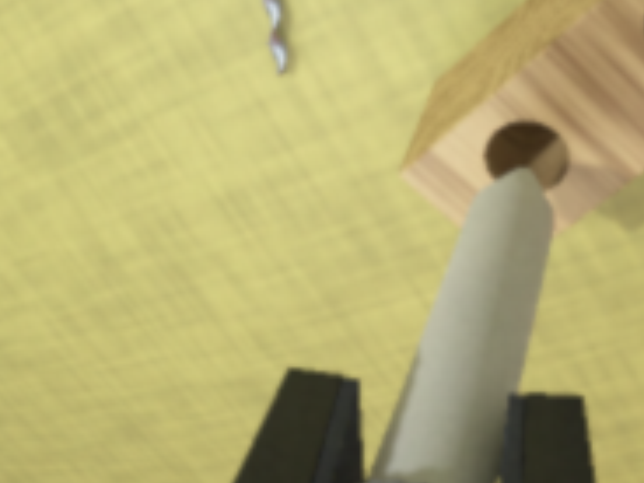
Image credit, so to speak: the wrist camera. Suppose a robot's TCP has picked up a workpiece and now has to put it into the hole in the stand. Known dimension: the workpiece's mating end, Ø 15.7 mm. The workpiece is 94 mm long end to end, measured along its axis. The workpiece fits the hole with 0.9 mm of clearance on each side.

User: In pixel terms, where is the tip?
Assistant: (524, 175)
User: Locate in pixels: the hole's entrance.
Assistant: (526, 158)
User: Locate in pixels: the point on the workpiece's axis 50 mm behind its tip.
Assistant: (471, 356)
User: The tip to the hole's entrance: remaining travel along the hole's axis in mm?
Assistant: 7.2 mm
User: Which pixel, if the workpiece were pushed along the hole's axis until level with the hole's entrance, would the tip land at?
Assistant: (526, 156)
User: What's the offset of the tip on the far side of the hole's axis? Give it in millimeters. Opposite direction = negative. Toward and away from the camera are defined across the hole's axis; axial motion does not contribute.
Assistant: -0.4
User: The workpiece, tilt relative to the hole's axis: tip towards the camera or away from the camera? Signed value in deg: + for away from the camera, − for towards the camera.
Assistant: -0.9
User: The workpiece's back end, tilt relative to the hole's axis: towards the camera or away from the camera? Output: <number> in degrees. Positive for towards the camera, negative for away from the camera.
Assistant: -0.9
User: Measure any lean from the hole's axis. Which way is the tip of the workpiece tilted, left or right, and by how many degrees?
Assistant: Right, 3.9 degrees
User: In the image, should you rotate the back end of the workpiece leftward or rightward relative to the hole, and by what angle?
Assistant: Rightward, 3.9°
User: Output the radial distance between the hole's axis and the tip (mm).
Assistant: 0.4 mm
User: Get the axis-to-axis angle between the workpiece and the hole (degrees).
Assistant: 4.0°
